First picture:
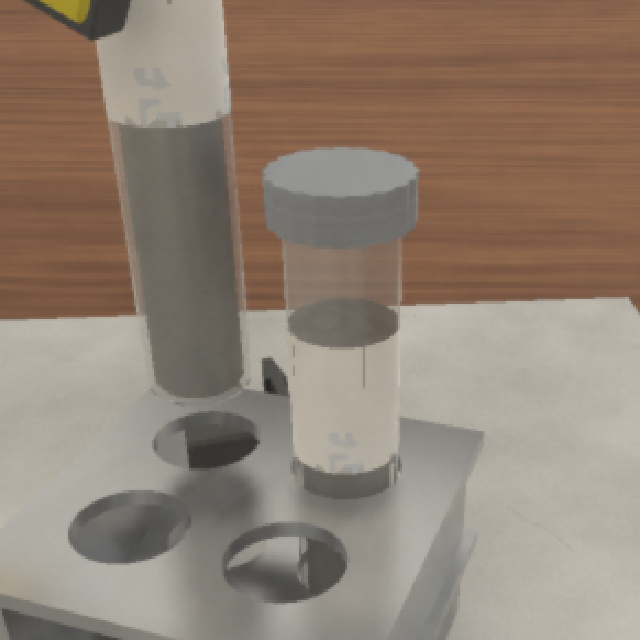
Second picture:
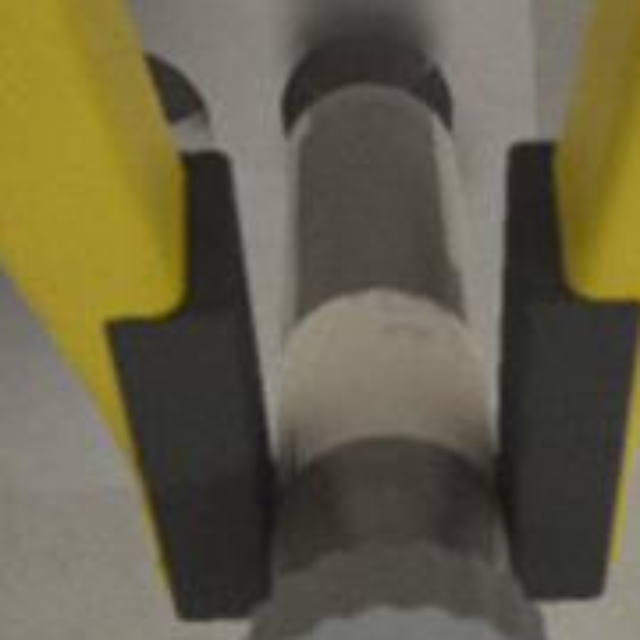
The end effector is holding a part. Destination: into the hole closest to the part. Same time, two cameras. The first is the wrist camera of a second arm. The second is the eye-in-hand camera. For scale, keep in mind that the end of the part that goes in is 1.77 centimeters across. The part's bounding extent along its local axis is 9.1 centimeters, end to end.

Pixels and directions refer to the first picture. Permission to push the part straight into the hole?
Yes. It's lined up and straight, so guide it straight in.

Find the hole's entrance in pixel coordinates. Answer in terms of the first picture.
(207,439)

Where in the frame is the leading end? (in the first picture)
(200,382)

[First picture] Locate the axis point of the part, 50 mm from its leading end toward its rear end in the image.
(165,76)

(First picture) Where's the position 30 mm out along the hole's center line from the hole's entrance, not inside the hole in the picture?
(189,282)

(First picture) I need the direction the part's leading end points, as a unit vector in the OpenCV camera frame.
[0.00, 0.82, 0.57]

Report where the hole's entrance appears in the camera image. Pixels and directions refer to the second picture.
(367,115)

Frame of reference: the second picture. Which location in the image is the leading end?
(370,159)

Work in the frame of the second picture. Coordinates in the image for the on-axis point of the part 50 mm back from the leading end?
(383,409)

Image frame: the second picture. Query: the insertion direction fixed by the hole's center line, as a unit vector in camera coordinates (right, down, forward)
[-0.12, -0.57, 0.81]

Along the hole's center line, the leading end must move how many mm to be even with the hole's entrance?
12 mm

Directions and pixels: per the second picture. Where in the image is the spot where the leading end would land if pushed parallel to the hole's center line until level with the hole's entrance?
(367,115)

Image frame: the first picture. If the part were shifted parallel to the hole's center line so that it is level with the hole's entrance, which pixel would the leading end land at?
(207,439)
